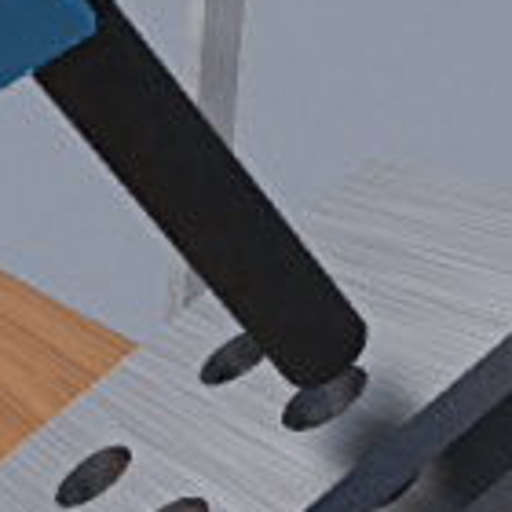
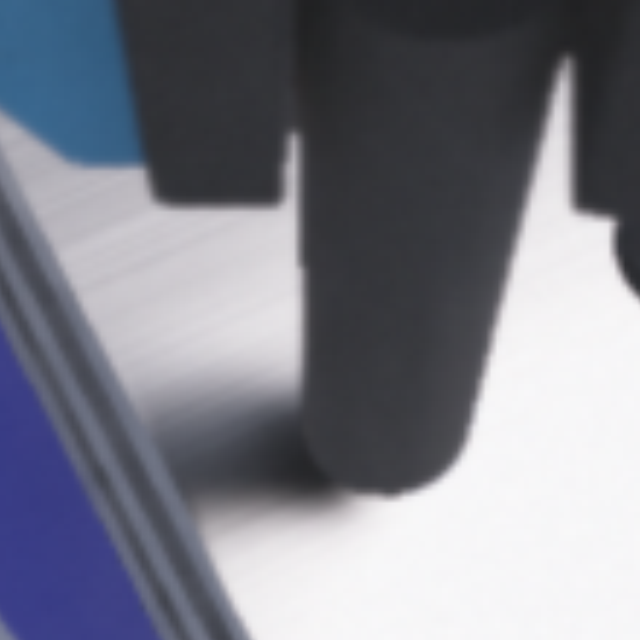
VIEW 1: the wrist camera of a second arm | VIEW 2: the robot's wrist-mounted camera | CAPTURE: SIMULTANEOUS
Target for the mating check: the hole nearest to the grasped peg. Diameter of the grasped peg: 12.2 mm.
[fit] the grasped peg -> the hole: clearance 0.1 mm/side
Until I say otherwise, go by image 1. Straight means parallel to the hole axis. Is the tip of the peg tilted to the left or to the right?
The tip is tilted to the right.
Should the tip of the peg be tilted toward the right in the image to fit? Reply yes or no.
no
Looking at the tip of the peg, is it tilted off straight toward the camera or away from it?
Away
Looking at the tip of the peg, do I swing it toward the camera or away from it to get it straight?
Toward
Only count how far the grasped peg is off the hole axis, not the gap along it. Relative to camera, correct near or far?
Far
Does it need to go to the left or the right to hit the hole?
left
